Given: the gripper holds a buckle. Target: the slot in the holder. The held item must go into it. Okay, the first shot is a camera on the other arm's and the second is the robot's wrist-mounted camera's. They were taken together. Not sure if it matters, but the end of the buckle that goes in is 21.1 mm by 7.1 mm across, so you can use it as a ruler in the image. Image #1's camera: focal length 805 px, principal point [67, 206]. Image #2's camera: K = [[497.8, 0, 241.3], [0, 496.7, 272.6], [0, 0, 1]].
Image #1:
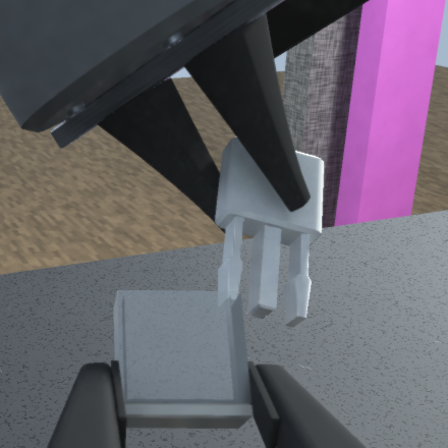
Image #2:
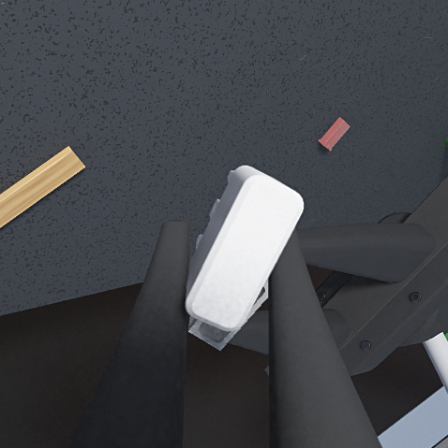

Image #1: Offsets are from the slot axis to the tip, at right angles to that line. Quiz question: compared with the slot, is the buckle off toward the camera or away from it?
Away from it
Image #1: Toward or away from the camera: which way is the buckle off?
Away from the camera
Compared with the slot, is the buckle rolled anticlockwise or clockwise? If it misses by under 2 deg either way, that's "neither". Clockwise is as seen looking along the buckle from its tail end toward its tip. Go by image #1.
anticlockwise
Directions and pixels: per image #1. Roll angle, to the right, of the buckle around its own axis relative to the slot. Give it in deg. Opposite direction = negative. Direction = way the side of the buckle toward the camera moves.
10
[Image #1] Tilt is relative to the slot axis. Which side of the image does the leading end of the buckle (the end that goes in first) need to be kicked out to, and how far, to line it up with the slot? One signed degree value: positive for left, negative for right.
-10°
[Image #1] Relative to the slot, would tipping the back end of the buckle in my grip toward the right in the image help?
No
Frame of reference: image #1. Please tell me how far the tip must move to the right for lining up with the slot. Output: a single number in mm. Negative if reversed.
-18
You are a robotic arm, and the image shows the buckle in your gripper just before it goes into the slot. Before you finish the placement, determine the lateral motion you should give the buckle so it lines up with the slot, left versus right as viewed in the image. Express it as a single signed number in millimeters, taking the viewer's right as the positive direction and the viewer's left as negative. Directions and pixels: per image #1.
-18 mm
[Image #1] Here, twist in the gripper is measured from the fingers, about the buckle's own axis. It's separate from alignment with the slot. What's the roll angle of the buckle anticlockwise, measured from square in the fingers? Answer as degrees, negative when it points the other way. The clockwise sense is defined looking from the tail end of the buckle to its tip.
-26
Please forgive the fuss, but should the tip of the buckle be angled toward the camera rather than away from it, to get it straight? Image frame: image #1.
No
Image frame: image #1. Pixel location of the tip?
[261, 313]
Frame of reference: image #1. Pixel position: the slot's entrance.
[175, 299]
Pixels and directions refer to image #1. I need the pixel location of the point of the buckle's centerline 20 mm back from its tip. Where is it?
[266, 237]
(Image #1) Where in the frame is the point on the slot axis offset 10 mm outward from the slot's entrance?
[172, 255]
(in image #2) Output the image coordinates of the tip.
[226, 212]
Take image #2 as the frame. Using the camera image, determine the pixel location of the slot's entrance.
[230, 310]
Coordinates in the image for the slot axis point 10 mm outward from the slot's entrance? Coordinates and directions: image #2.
[230, 330]
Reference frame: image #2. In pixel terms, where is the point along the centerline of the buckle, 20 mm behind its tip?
[232, 228]
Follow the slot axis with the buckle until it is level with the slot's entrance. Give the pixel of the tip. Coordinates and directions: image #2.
[226, 207]
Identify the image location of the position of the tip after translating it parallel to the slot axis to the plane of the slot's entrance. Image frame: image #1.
[262, 327]
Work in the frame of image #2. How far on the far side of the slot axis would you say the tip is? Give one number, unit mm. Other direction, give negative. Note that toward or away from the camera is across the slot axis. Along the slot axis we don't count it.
-29
